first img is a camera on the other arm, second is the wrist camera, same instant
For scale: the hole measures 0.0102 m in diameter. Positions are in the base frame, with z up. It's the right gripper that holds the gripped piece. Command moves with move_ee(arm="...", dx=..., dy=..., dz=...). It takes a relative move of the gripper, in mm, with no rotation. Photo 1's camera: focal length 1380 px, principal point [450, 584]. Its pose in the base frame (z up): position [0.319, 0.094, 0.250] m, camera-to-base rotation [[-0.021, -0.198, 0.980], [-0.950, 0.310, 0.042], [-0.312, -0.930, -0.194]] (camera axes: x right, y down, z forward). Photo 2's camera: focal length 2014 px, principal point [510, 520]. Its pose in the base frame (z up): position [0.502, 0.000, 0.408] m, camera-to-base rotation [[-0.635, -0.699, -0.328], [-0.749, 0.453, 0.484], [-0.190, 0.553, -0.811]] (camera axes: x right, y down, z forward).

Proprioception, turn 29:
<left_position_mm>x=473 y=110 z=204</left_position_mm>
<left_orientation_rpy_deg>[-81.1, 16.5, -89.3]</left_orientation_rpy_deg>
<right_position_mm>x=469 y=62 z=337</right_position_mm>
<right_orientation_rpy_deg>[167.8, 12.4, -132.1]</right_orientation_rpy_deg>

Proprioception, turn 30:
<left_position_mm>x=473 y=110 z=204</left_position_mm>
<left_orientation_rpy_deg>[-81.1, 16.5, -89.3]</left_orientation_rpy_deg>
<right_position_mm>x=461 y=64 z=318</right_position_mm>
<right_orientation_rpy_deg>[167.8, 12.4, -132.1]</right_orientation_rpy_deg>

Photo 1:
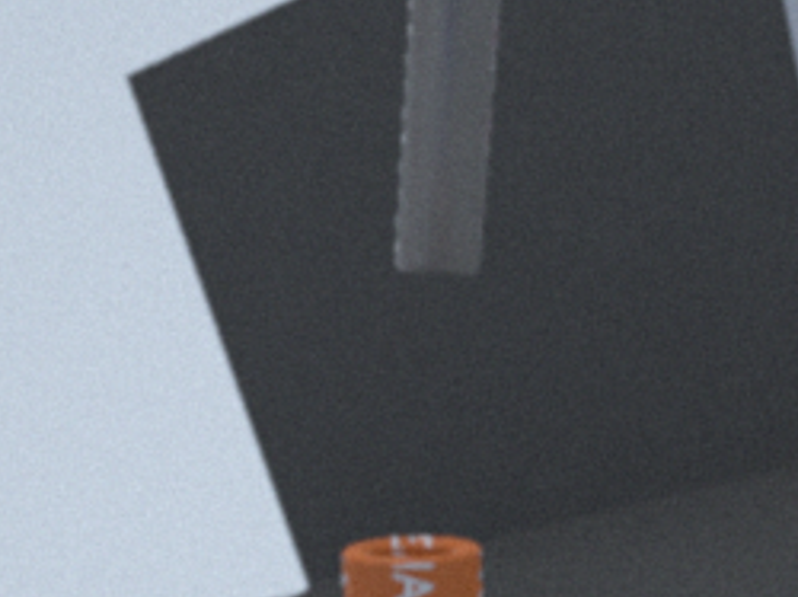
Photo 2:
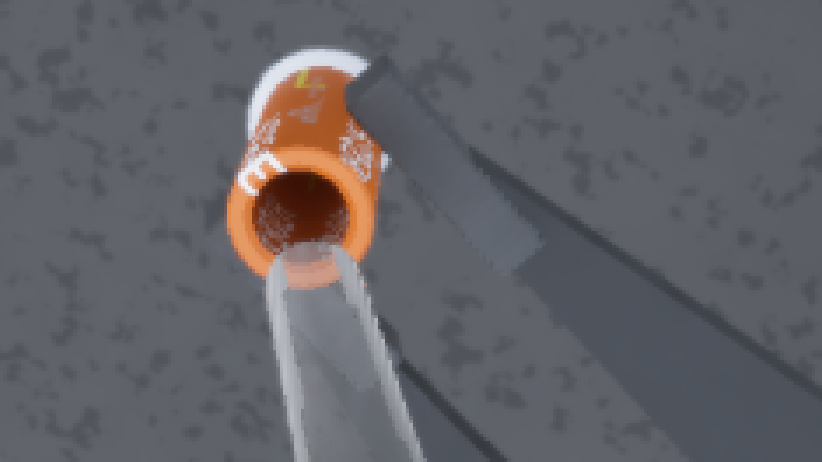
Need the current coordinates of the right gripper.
x=461 y=64 z=318

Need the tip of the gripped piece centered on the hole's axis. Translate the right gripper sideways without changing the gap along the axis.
move_ee(arm="right", dx=1, dy=4, dz=1)

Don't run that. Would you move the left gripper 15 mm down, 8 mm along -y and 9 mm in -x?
move_ee(arm="left", dx=-9, dy=-8, dz=-15)

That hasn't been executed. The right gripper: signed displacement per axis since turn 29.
x=-8 y=2 z=-19
